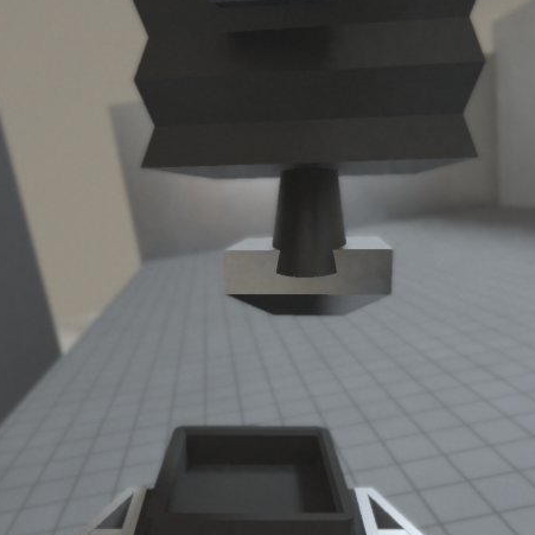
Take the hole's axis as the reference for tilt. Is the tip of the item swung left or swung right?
It's swung right.
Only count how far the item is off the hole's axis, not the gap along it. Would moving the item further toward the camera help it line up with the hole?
Yes
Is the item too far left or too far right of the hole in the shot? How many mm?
Right, 8.7 mm
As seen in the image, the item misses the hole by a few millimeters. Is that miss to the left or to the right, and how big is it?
To the right, 8.7 mm
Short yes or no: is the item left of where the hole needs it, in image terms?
No
